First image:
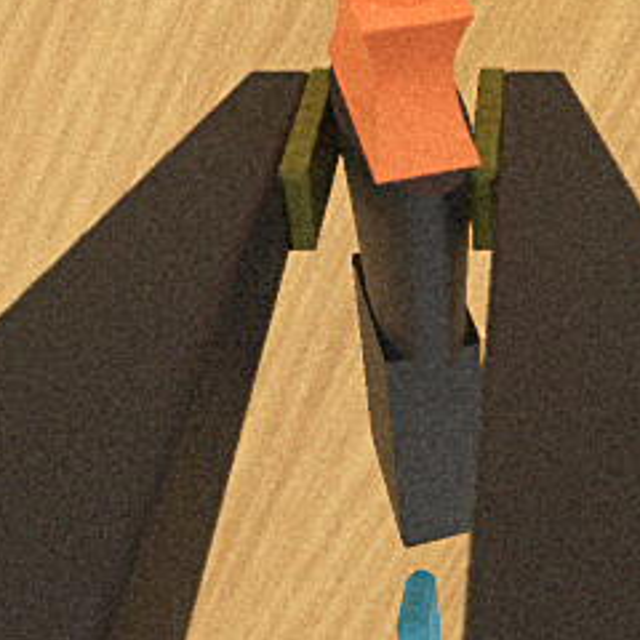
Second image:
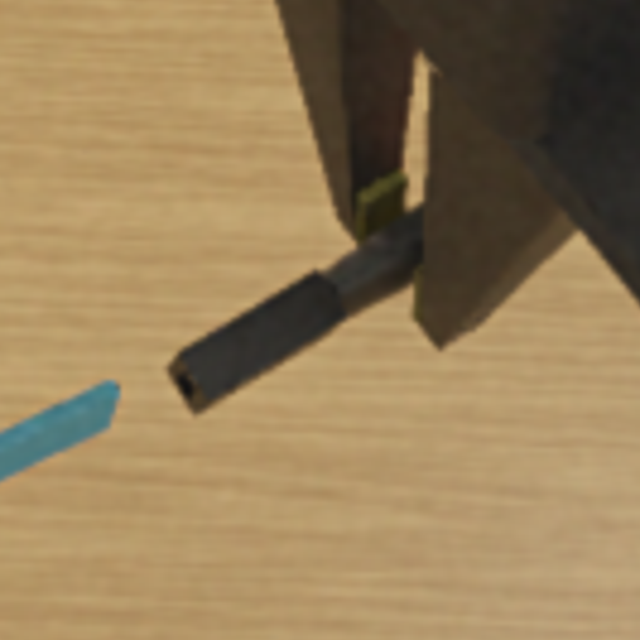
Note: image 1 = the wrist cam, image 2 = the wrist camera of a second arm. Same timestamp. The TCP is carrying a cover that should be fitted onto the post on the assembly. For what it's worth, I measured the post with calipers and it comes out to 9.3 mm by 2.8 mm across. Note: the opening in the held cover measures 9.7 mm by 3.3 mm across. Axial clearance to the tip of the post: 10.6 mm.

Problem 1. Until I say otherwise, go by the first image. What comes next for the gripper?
Tilt the cover's tail end 19° to the far side, pivoting on its leading end. Roll it 18° clockwise, as seen from its tail end. Move the cover 2 mm left and 1 mm to the near side. Then slide it straight on.
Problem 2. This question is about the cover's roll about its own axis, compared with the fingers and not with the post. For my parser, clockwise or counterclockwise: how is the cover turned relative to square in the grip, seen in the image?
counterclockwise
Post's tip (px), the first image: (416, 595)
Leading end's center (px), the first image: (428, 479)
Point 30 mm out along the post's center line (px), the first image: (386, 281)
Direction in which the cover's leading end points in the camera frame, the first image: [0.00, 0.84, 0.54]
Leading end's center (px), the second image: (185, 385)
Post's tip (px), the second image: (112, 402)
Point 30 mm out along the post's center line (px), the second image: (295, 311)
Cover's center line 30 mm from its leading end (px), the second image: (379, 268)
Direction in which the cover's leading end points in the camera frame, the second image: [-0.87, 0.50, -0.05]
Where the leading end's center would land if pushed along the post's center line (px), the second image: (118, 419)
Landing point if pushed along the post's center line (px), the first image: (437, 585)
